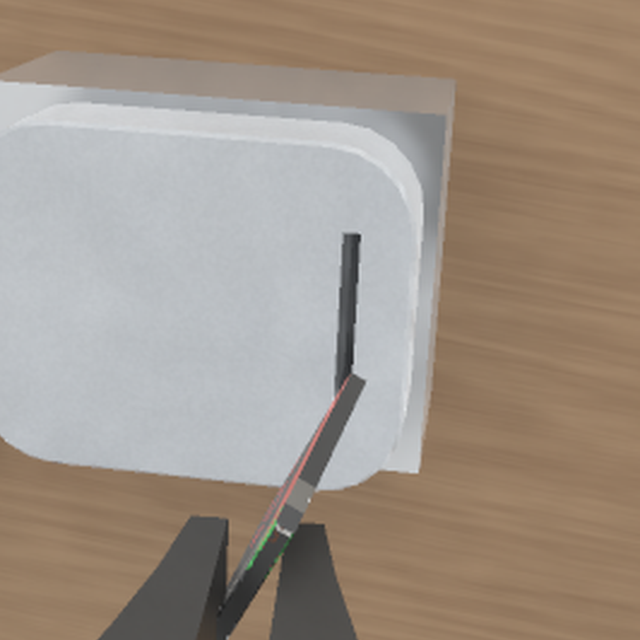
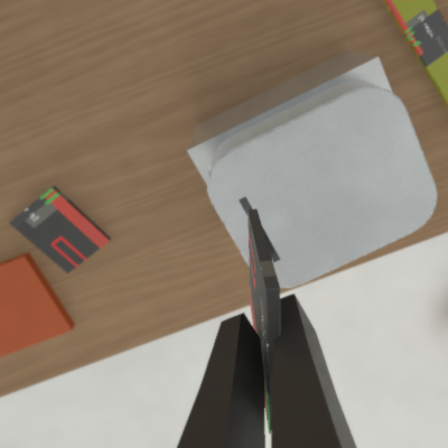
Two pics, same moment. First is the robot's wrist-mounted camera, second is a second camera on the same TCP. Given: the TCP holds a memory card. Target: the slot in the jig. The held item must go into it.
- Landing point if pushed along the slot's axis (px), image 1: (340, 373)
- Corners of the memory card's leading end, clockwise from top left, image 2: (247, 209), (256, 208), (259, 305), (250, 306)
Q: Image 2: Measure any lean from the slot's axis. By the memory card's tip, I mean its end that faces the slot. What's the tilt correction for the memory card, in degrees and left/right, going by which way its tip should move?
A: 4° right
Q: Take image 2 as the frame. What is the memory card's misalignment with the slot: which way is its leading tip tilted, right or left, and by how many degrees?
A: Left, 4 degrees
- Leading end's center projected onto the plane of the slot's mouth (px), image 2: (249, 208)
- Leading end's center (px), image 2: (253, 258)
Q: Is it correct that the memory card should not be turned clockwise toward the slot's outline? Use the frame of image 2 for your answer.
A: Yes
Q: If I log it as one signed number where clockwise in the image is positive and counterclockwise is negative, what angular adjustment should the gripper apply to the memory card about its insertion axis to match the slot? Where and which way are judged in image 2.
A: -25°
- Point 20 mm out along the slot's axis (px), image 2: (265, 272)
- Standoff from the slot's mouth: 24.6 mm
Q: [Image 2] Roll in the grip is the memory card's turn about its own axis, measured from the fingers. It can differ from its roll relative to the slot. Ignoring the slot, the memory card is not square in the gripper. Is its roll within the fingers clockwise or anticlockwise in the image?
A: Clockwise
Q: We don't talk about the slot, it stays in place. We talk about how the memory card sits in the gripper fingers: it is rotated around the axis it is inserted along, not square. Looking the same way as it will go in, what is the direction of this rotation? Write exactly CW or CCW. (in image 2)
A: CW
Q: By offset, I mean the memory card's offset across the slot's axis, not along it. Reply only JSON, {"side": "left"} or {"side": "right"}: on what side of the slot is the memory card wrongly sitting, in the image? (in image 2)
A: {"side": "left"}
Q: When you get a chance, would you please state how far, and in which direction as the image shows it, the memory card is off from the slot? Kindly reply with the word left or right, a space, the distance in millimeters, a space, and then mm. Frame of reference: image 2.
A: left 2.4 mm
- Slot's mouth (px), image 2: (260, 230)
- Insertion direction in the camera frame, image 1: [0.13, -0.30, 0.94]
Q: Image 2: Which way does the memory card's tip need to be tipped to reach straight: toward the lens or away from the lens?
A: Toward the lens, by 7°.
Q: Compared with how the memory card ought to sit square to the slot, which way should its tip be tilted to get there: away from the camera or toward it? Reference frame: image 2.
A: Toward it
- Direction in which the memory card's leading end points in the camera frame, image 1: [0.23, -0.37, 0.90]
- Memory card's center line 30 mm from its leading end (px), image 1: (238, 600)
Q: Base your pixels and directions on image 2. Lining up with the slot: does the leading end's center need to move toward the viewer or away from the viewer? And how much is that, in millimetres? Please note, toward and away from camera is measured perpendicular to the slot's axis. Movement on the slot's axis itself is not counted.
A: Away, 7.7 mm
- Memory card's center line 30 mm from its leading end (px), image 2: (272, 353)
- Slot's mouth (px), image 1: (346, 318)
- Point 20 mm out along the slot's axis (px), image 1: (326, 373)
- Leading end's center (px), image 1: (313, 450)
